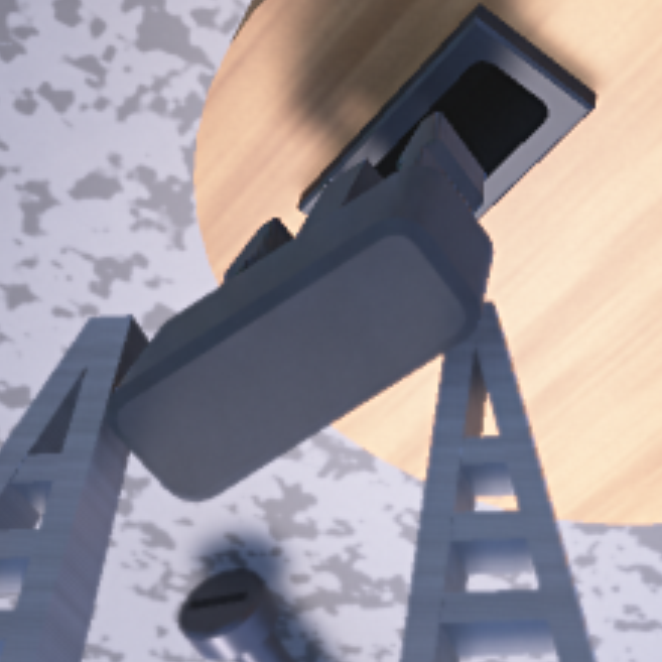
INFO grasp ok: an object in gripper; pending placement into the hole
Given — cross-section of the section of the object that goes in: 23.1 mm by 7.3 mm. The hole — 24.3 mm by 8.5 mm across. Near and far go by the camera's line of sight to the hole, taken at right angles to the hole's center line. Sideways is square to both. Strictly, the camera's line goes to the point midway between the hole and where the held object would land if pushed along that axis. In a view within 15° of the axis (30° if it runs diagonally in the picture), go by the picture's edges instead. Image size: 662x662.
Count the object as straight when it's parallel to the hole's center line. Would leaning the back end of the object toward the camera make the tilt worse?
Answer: Yes
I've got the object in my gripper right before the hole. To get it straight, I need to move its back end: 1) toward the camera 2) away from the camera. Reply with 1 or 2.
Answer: 2
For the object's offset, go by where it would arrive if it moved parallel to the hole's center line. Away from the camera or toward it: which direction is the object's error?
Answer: Away from the camera.
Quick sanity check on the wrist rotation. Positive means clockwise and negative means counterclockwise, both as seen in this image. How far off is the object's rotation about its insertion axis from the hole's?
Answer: 16°
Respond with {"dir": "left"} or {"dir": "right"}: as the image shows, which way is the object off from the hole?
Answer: {"dir": "left"}
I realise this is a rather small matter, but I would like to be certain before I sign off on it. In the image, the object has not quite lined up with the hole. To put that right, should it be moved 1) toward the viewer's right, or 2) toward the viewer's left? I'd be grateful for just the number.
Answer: 1
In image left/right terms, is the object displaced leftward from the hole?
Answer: Yes
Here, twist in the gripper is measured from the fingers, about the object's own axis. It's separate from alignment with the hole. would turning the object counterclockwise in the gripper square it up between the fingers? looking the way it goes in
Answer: no
